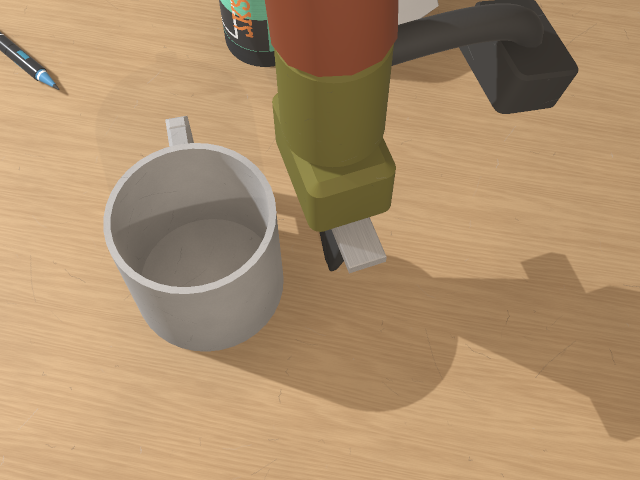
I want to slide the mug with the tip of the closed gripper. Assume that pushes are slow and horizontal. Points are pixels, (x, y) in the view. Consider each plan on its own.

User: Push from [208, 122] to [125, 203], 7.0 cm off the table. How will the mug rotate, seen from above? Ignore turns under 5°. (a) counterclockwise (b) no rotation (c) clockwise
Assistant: a

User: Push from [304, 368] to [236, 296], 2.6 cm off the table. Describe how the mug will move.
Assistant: It slides along with almost no turn.

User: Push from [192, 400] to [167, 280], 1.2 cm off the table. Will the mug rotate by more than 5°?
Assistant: Yes.

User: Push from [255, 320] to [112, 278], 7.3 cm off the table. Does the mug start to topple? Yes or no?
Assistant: No

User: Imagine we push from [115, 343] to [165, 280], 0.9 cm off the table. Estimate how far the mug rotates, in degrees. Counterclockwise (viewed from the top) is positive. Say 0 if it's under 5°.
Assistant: -17

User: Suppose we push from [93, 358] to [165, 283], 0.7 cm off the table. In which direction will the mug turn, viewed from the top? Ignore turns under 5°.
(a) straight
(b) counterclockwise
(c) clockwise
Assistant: c

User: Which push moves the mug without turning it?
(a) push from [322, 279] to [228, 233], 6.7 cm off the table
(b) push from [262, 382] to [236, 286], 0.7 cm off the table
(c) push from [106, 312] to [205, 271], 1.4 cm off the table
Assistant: (a)
